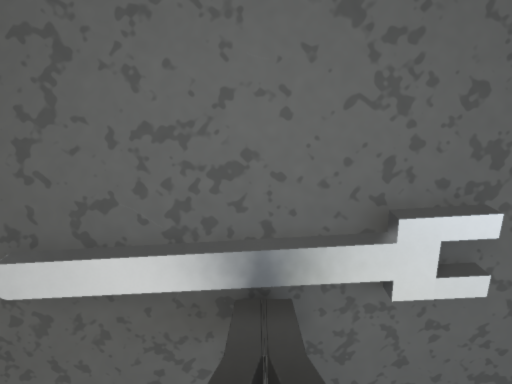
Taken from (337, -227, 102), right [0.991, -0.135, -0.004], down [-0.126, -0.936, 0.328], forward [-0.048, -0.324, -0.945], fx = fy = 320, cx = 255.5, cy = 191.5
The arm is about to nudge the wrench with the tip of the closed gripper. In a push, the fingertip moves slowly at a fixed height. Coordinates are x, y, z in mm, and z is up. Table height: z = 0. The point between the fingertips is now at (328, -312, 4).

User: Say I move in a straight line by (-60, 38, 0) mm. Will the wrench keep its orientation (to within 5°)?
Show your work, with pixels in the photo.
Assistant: The push goes from (264, 322) to (78, 254).
In the photo, it goes mostly left.
The center of mass is at (261, 262).
The push's line passes below the center of mass.
Pushing left, below the center of mass, turns it clockwise.
Answer: No.

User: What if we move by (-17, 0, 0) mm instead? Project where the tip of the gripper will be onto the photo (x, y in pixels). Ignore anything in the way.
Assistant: (219, 327)
